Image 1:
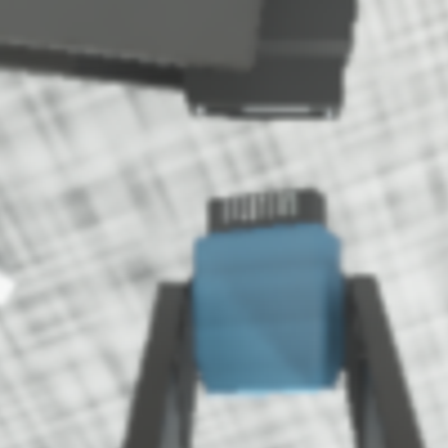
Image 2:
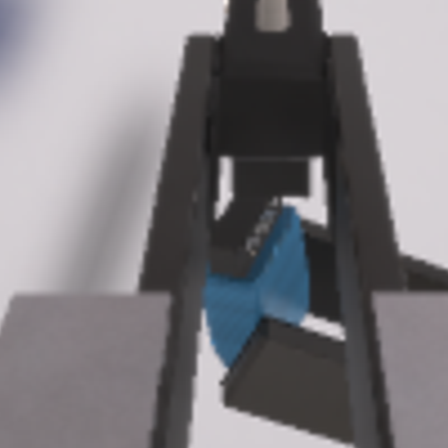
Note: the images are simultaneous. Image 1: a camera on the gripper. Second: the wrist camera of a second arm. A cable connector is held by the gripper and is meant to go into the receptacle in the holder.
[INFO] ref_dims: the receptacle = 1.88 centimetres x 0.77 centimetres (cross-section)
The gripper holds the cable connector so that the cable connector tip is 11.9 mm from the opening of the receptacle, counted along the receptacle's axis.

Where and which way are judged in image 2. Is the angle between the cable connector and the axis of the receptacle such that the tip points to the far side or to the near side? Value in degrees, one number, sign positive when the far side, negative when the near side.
-2
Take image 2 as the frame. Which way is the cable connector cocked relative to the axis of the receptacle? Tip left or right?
Left
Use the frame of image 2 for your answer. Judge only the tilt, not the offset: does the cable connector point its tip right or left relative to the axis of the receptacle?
Left
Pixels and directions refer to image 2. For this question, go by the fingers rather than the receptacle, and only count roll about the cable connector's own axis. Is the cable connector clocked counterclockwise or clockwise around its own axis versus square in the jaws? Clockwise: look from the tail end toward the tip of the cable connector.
Counterclockwise
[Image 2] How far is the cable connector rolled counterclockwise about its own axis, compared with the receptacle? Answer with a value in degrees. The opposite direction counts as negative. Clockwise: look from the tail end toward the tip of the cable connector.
+21
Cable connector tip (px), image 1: (265,197)
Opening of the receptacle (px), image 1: (264,113)
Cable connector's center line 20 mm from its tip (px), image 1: (269,326)
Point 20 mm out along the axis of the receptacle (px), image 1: (263,247)
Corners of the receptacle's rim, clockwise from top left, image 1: (199,107), (329,109), (326,118), (203,117)
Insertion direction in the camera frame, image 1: [0.01, -1.00, 0.01]
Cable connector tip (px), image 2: (242,212)
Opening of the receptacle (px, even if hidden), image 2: (273,155)
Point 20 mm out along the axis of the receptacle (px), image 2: (273,250)
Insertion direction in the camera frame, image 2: [0.00, -0.86, -0.51]
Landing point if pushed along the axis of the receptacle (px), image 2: (240,154)
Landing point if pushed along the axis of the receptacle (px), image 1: (266,119)
